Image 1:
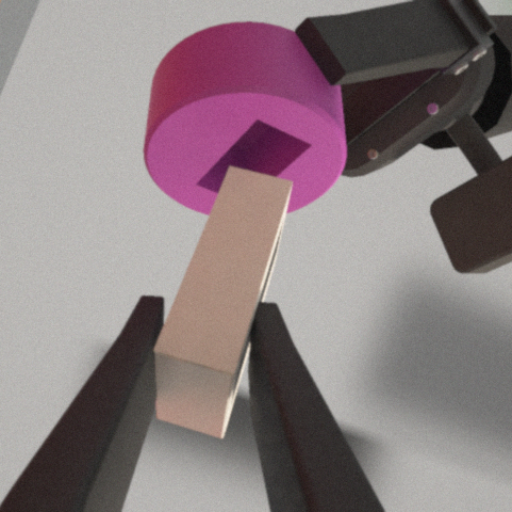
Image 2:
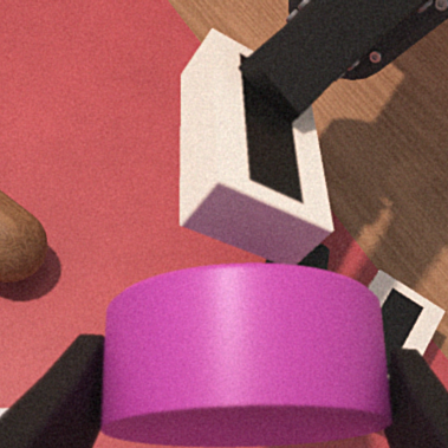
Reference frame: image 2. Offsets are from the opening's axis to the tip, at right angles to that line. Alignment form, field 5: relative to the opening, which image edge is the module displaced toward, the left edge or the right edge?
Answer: Right edge
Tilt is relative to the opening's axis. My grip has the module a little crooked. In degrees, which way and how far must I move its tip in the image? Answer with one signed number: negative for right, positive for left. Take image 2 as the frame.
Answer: 1.9°
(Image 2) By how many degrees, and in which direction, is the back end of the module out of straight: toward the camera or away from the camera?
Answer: 16.6°, away from the camera
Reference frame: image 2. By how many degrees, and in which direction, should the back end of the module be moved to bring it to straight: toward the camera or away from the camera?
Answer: 16.6°, toward the camera
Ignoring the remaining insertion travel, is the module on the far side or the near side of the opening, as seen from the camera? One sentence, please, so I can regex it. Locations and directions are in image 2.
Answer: It is on the far side.
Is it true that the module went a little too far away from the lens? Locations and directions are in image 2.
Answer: Yes
